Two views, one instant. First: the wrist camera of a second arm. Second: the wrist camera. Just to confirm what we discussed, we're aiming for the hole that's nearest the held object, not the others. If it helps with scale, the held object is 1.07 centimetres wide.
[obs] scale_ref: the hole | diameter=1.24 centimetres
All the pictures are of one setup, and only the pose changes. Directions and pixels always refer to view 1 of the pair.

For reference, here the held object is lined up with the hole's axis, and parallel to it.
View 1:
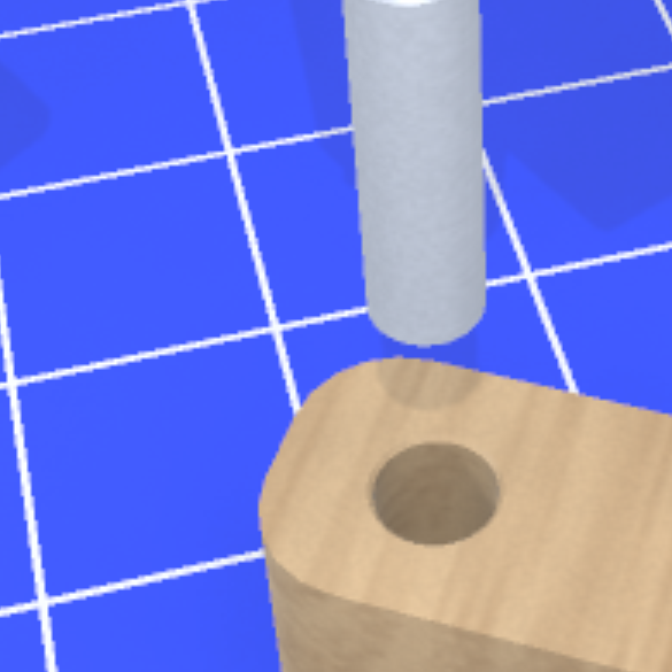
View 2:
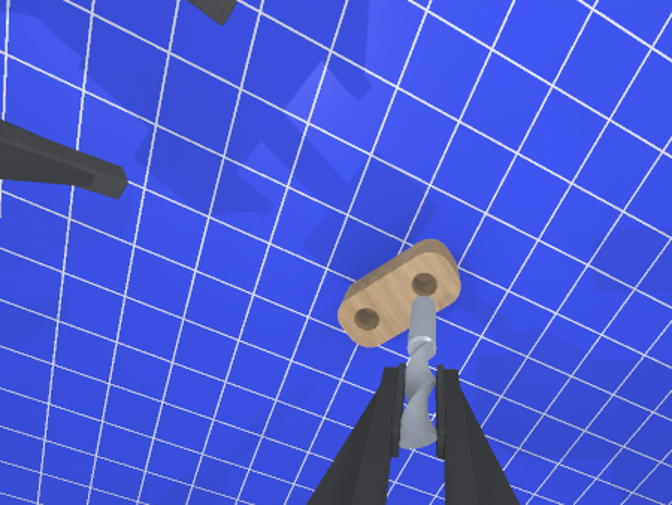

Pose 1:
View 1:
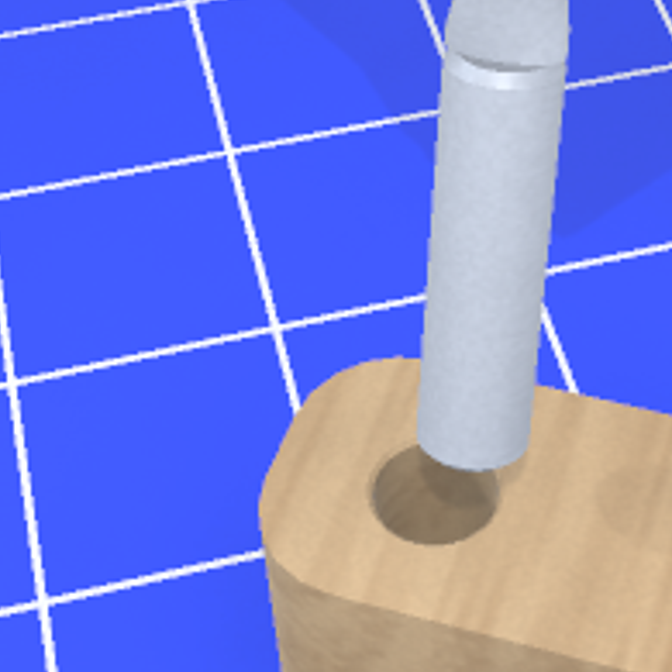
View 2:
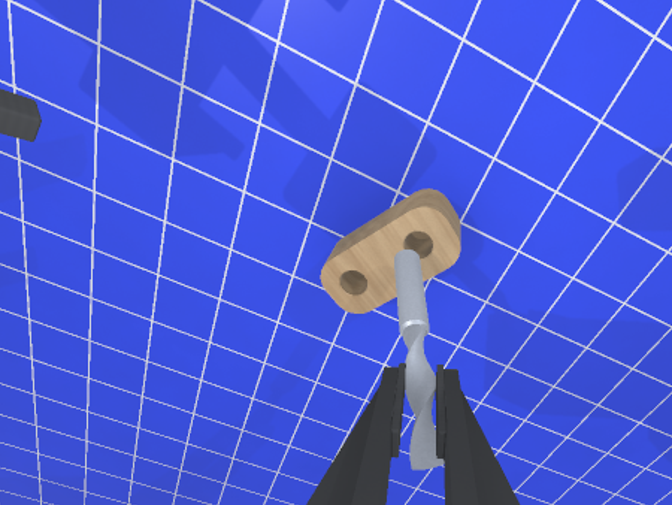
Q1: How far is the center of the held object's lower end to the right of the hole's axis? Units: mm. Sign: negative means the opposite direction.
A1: +3.6

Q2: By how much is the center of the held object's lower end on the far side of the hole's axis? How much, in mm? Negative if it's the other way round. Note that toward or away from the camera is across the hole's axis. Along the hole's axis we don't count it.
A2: -2.3

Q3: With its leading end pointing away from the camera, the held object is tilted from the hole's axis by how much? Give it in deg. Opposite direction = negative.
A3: -16

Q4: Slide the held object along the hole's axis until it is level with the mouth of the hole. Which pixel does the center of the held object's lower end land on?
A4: [473, 506]

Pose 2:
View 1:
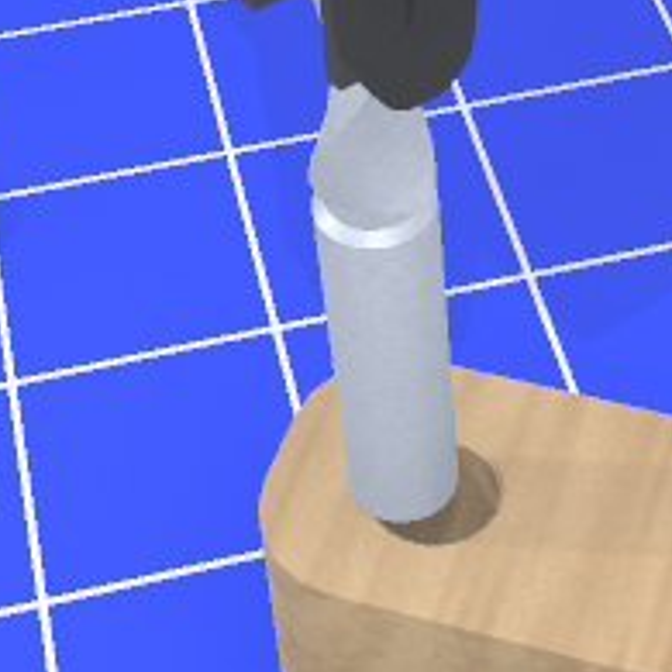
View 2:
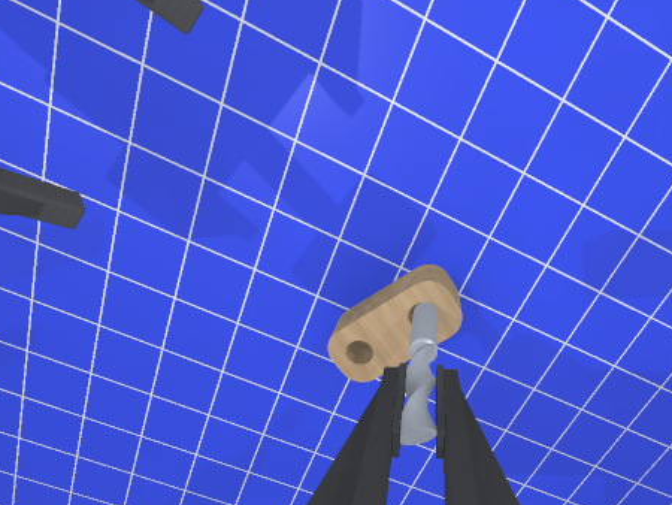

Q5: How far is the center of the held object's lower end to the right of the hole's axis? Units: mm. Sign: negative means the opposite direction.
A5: -3.0

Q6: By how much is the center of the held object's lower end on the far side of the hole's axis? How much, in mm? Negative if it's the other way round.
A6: -0.5

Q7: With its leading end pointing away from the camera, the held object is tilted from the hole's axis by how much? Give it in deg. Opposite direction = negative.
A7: +1

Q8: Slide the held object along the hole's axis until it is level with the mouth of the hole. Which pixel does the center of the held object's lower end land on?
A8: [405, 495]
